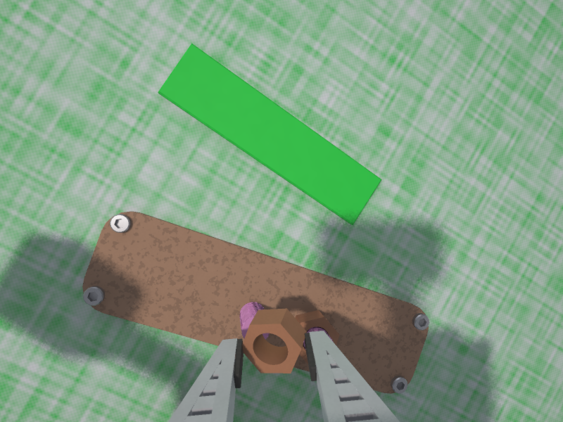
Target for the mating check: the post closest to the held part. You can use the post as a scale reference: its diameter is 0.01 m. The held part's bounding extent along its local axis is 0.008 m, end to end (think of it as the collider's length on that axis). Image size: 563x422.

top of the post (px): (256, 330)
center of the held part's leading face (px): (277, 331)
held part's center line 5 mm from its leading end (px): (273, 341)
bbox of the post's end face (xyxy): [241, 316, 270, 344]
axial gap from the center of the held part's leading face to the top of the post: 11.1 mm
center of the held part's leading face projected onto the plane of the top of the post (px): (272, 319)
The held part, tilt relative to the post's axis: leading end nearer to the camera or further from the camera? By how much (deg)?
nearer, 6.5 degrees
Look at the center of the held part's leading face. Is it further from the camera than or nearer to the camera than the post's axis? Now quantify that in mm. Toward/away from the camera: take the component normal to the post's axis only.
nearer, 1.4 mm
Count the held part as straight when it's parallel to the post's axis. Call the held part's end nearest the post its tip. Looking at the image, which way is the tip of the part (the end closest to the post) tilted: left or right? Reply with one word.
right
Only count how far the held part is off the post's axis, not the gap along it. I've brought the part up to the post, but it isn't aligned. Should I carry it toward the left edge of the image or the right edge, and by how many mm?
The left edge, 6.4 mm
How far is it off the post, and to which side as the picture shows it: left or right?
6.4 mm to the right
